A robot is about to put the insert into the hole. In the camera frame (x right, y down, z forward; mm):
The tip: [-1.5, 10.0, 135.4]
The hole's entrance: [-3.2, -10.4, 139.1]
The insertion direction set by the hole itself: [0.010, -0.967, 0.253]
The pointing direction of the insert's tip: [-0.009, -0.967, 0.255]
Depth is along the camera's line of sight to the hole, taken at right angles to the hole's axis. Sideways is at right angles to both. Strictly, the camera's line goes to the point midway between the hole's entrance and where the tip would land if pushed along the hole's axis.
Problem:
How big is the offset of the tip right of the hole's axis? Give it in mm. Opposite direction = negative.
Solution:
1.9
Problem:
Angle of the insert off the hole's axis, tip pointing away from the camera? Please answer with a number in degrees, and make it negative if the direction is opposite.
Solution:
0
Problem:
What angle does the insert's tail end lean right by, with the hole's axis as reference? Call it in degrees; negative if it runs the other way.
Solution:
1
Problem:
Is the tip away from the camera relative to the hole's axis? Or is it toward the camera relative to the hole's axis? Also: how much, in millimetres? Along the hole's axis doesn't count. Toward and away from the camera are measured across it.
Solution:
1.5 mm away
